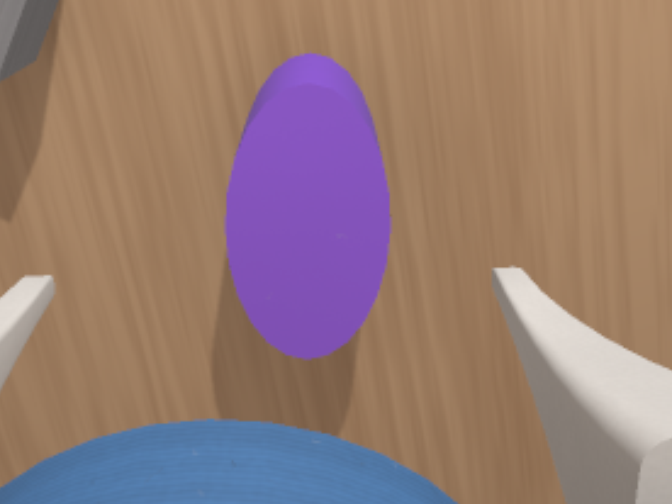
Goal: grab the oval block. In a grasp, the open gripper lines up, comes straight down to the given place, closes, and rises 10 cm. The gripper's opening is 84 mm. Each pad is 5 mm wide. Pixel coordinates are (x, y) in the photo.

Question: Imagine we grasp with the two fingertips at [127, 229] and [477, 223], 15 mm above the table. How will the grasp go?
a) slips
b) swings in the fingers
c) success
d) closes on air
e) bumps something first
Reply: c
